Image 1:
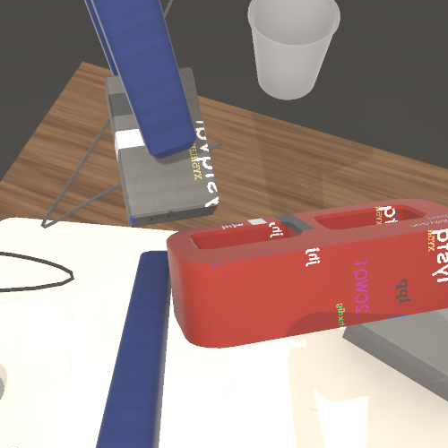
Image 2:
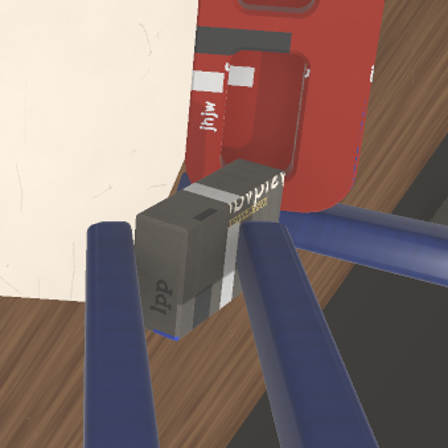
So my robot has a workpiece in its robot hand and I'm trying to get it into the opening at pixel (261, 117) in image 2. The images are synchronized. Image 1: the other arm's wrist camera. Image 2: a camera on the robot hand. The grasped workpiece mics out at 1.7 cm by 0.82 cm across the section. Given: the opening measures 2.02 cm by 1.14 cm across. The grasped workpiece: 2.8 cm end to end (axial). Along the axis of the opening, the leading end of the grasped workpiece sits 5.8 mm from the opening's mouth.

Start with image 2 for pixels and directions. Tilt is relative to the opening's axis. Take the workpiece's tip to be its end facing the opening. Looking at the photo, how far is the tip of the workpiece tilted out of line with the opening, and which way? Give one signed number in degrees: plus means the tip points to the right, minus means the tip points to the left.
27°
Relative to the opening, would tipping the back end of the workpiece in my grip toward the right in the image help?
Yes
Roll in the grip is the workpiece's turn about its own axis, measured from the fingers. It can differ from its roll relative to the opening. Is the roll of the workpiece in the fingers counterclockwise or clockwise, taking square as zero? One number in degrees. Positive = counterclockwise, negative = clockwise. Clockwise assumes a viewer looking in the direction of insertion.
-1
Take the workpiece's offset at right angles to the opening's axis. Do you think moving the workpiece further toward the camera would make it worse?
No
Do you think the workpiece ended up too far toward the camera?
No
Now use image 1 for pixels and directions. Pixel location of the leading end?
[174, 216]
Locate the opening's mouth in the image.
[245, 234]
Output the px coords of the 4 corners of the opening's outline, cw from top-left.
[190, 235], [284, 221], [304, 234], [201, 249]
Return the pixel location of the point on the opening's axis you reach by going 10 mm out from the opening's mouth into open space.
[241, 185]
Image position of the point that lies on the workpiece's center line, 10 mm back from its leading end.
[164, 167]
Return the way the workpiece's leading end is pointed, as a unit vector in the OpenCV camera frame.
[0.20, 0.96, -0.20]
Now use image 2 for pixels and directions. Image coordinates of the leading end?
[255, 214]
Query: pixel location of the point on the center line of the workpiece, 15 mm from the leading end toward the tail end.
[206, 246]
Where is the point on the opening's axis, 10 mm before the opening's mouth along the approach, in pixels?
[261, 137]
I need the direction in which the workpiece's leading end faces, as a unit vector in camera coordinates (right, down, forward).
[0.62, -0.32, 0.72]
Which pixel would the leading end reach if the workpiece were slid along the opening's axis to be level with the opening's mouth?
[256, 200]
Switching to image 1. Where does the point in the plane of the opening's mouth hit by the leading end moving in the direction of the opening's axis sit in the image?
[177, 245]
